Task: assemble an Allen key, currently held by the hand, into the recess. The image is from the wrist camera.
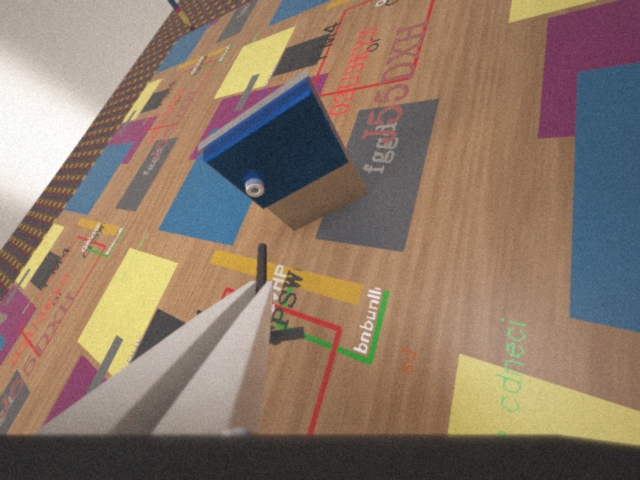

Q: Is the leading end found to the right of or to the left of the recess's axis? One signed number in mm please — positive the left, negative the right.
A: 0
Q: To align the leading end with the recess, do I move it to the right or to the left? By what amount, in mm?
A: 0 mm
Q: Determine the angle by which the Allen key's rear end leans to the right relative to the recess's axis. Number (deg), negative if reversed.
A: -7
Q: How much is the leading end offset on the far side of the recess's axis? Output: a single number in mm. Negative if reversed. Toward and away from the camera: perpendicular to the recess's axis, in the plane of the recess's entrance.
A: -3
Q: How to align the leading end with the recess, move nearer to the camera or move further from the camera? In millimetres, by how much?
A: Further, 3 mm
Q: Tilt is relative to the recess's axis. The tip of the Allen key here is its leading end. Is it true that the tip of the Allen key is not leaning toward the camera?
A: Yes
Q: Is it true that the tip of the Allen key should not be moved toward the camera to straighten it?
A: No
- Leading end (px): [262, 245]
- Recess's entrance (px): [255, 191]
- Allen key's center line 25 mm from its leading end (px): [261, 286]
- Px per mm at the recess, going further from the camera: 1.2
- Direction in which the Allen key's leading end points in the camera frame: [-0.13, -0.71, 0.70]
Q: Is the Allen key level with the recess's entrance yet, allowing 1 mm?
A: No
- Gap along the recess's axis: 41 mm
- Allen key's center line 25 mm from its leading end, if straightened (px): [268, 291]
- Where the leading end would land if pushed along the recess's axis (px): [254, 188]
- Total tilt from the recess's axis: 13°
